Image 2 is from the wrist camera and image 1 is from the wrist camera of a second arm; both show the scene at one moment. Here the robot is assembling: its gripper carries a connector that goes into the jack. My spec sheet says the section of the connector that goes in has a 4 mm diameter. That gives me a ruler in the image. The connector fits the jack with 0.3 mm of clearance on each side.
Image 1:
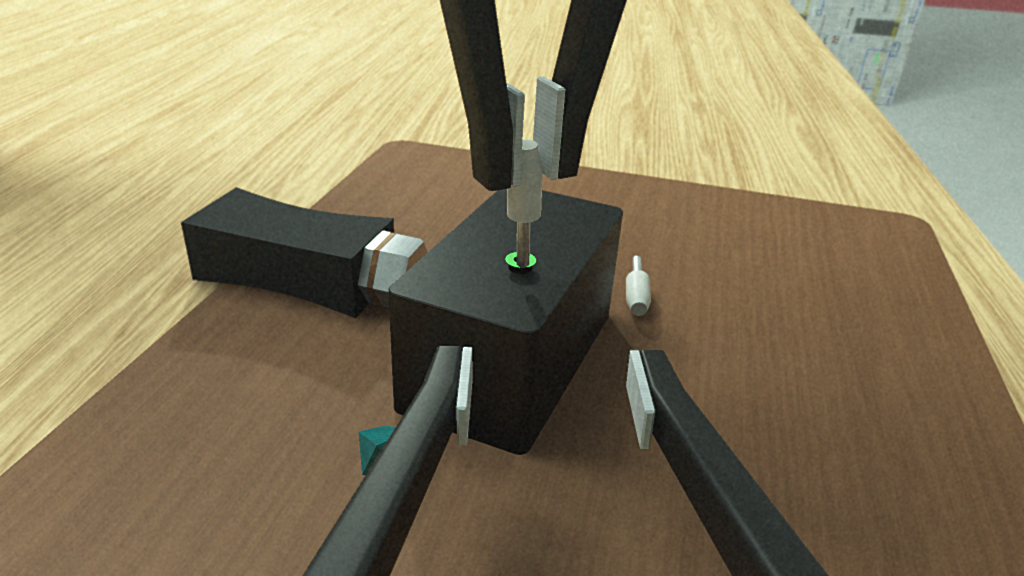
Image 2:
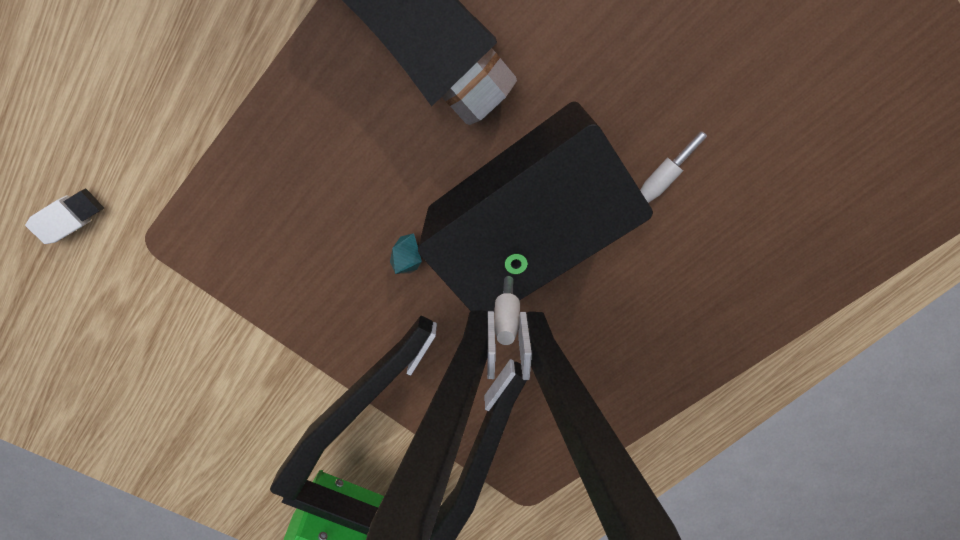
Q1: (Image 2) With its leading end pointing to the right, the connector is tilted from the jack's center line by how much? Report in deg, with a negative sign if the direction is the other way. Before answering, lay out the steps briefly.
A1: Leading end at (508, 279)
30 mm back along its center line: (506, 321)
If it were straight, that would be at (512, 318)
The difference has a component of 6.2 px to the left
At about 2.66 px/mm, that's 6.2 / 2.66 = 2.3 mm
Its tail end leans asin(2.3 / 30) = 4° that way, so its leading end points to the right
Final answer: 4
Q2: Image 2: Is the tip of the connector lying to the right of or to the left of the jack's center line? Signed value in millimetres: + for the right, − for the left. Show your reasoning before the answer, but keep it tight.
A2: Leading end at (508, 279), jack at (516, 264)
Gap along the axis ≈ 2.1 mm
Pushed straight in, it lands at (508, 276)
Its miss has a component of 9.0 px to the left
Scale that way ≈ 2.35 px/mm
Offset = 9.0 / 2.35 = 3.8 mm
Final answer: -3.8
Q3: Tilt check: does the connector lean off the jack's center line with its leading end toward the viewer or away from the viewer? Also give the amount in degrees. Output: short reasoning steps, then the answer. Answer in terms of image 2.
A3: Leading end at (508, 279)
30 mm back along its center line: (506, 321)
If it were straight, that would be at (512, 318)
The difference has a component of 2.8 px away from the viewer
At about 2.22 px/mm, that's 2.8 / 2.22 = 1.3 mm
Its tail end leans asin(1.3 / 30) = 2° that way, so its leading end points toward the viewer
Final answer: 2° toward
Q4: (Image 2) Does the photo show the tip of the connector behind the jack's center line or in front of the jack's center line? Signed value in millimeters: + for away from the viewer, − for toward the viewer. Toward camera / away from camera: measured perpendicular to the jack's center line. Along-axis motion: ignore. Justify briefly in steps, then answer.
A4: Image 2: leading end at (508, 279), jack at (516, 264)
Image 1: leading end at (522, 265), jack at (520, 259)
Let g be the gap along the axis, d the offset away from image 2's camera, and s the offset to the right in image 2
s ≈ -3.8 mm
In image 2 it looks 6.1 mm out along the axis: 0.47 g + 0.88 d + 0.02 s = 6.1
In image 1 it looks -1.6 mm out along the axis: 0.87 g - 0.39 d + 0.31 s = -1.6
Solving: g = 2.1 mm, d = 5.9 mm
Final answer: 5.9
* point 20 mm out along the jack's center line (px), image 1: (524, 201)
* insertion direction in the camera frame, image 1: [-0.05, 0.85, 0.53]
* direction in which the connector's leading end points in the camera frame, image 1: [-0.01, 0.80, 0.60]
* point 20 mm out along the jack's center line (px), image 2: (519, 287)
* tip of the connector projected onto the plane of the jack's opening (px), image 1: (522, 271)
